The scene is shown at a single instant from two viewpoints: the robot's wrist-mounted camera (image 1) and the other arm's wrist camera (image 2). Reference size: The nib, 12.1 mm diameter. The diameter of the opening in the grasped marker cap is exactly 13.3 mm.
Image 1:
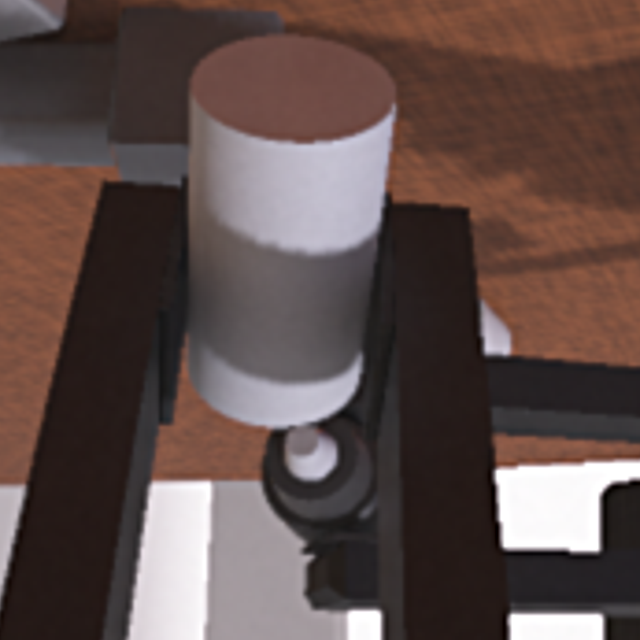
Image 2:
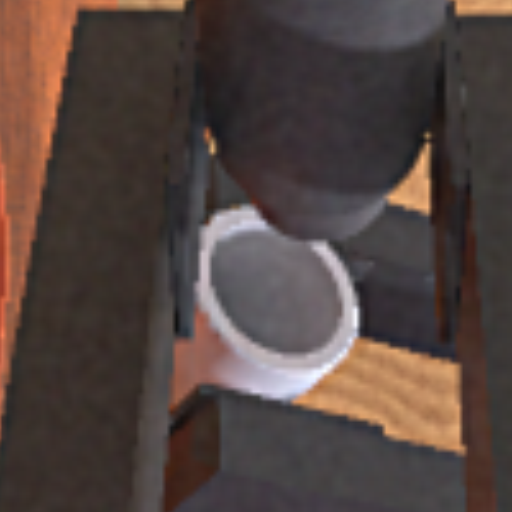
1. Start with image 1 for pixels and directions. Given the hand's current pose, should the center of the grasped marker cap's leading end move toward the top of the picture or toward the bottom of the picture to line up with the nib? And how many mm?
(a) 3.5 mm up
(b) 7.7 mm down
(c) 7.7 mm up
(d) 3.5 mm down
d

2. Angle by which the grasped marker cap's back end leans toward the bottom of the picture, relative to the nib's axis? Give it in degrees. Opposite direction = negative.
-29.5

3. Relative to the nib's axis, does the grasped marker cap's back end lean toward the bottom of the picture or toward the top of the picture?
up

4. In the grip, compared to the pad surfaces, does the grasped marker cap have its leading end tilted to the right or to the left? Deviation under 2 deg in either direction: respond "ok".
ok

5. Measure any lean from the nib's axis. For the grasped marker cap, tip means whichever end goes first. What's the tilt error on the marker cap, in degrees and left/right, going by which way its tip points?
11.2° left

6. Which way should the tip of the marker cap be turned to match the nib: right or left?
Right
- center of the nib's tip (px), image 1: (302, 441)
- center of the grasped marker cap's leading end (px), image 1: (273, 365)
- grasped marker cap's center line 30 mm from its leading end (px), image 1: (292, 103)
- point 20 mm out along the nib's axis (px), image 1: (270, 393)
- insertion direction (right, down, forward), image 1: [0.14, 0.33, 0.93]
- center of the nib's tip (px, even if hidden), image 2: (317, 210)
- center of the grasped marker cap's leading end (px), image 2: (276, 287)
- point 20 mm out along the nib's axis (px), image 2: (316, 300)
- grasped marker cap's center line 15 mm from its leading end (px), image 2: (199, 363)
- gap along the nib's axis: 17.6 mm
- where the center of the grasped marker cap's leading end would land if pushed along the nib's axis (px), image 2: (273, 207)
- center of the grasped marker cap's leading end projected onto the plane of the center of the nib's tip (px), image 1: (300, 410)

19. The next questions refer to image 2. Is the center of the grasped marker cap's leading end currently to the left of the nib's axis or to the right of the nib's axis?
left

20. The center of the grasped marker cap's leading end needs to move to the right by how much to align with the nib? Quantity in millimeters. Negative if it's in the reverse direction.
3.5
